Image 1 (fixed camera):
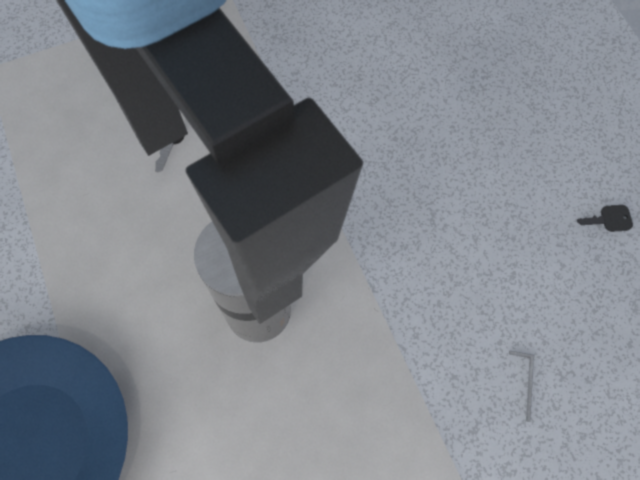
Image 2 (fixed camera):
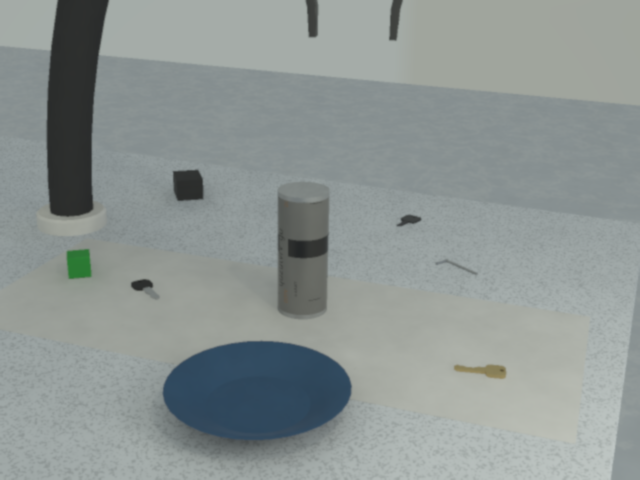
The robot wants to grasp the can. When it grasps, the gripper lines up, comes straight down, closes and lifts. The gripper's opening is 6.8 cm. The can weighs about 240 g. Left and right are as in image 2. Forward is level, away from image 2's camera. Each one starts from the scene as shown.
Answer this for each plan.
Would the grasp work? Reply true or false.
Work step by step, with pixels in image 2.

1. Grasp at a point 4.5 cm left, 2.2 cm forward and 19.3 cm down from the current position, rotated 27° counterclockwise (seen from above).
Open fingertips: (271, 226) and (333, 220)
Their height above the table: 9.6 cm
Way in: clear.
The fingers overlap it by 3.8 cm from their tips.
Width at the pads: 5.2 cm
Once gripped, the pads press on it head-on.
Weight: about 240 g
Center of mass: (302, 250), 0.3 cm horizontally from the middle of where it's gripped
The pads can hold that.
Answer: true

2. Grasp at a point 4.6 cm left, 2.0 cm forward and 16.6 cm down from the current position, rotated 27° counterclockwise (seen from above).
Open fingertips: (270, 202) and (333, 196)
Their height above the table: 12.3 cm
Way in: clear.
The fingers overlap it by 1.1 cm from their tips.
Width at the pads: 5.2 cm
Once gripped, the pads press on it head-on.
Weight: about 240 g
Center of mass: (302, 250), 0.1 cm horizontally from the middle of where it's gripped
The pads can hold that.
Answer: true

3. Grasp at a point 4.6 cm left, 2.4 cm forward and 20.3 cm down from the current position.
Open fingertips: (269, 229) and (334, 233)
Their height above the table: 8.6 cm
Way in: clear.
The fingers overlap it by 4.8 cm from their tips.
Width at the pads: 5.2 cm
Once gripped, the pads press on it head-on.
Weight: about 240 g
Center of mass: (302, 250), 0.4 cm horizontally from the middle of where it's gripped
The pads can hold that.
Answer: true

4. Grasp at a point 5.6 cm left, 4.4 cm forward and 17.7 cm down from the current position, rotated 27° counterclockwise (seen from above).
Open fingertips: (261, 204) and (323, 198)
Their height above the table: 11.3 cm
Way in: clear.
The fingers overlap it by 2.1 cm from their tips.
They meet a corner or a slope.
That's too steep for friction to hold.
Answer: false

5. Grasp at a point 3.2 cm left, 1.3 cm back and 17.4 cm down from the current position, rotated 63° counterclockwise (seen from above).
Open fingertips: (295, 227) and (334, 208)
Their height above the table: 11.5 cm
Way in: a finger hits the can at (328, 190).
Answer: false
